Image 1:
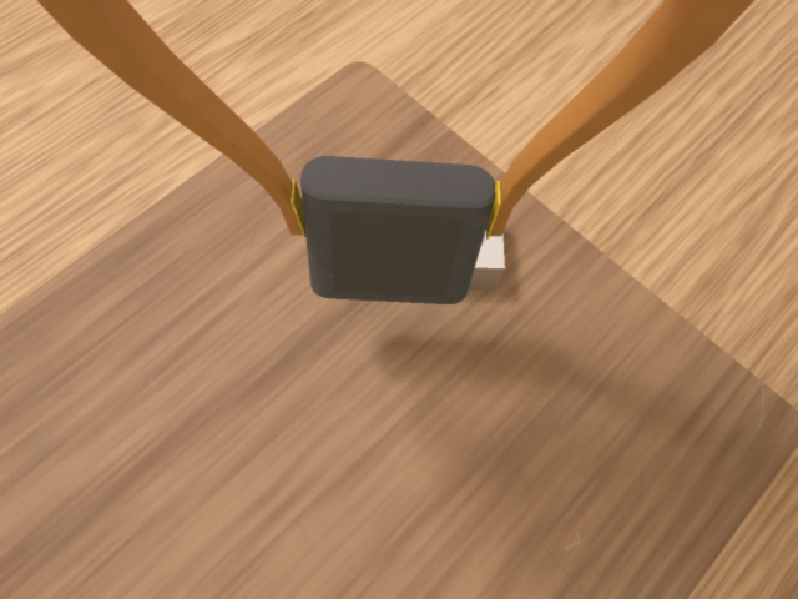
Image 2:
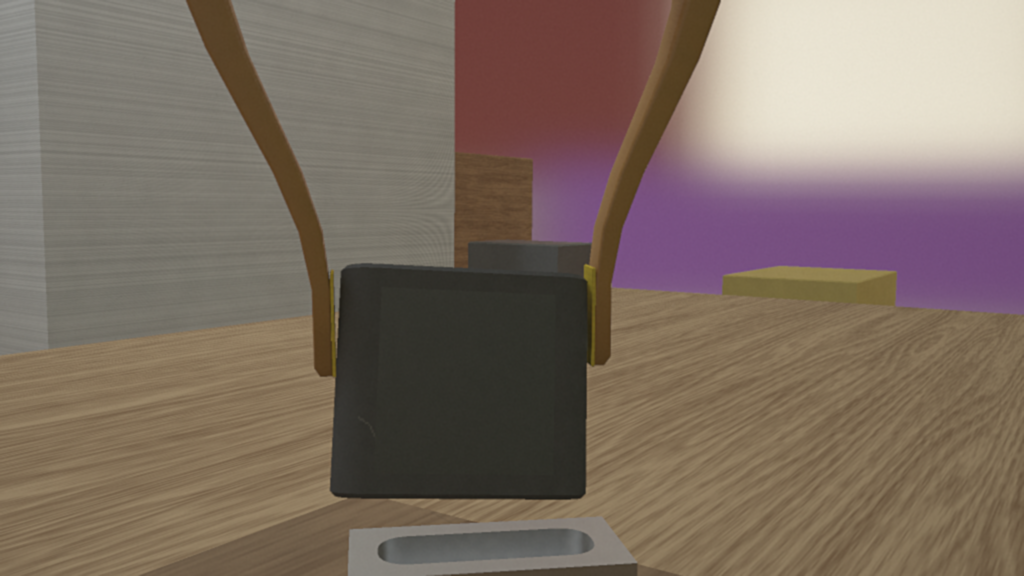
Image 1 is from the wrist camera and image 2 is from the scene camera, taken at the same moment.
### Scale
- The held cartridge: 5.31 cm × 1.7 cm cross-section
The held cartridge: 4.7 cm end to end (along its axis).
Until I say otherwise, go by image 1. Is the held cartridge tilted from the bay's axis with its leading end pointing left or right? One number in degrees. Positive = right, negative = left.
-3
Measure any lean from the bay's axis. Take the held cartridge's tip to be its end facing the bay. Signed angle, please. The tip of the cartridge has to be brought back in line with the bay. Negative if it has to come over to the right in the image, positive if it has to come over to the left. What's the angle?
-3°
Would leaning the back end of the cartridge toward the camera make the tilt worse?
No
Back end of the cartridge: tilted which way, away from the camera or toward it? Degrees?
Away from the camera, 14°
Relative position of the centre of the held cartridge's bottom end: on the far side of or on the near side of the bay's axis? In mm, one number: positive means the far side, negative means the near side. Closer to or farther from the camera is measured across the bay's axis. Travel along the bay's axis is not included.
-34.7
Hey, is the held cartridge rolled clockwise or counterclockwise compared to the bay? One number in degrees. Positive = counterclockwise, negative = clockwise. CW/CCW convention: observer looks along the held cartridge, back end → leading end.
0
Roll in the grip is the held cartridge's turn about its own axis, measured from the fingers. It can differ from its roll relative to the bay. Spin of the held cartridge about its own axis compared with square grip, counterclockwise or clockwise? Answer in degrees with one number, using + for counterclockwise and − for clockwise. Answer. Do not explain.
0
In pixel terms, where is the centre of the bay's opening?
(418, 229)
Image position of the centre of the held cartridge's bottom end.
(389, 283)
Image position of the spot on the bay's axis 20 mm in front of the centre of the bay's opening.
(421, 203)
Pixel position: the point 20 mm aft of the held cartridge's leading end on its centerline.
(393, 244)
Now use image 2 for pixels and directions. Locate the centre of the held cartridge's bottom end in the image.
(459, 496)
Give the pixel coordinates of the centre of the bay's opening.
(487, 545)
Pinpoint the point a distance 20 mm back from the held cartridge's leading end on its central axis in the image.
(462, 399)
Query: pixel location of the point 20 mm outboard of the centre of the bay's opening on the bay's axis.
(487, 467)
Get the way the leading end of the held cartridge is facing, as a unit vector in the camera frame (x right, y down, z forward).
[-0.02, 0.99, -0.15]
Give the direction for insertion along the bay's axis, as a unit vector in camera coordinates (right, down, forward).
[-0.01, 1.00, 0.09]
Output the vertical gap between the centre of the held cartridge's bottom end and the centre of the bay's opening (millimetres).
24.6
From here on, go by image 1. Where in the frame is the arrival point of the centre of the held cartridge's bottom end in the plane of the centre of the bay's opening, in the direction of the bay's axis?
(389, 308)
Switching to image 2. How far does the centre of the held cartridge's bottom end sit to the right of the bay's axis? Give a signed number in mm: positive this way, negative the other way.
-6.3
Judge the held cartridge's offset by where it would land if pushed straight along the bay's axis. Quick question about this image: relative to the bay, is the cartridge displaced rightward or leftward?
It's displaced leftward.
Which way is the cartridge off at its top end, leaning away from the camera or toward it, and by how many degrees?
Away from the camera, 14°
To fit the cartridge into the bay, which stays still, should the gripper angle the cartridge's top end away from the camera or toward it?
Angle the top end 14 degrees toward the camera.
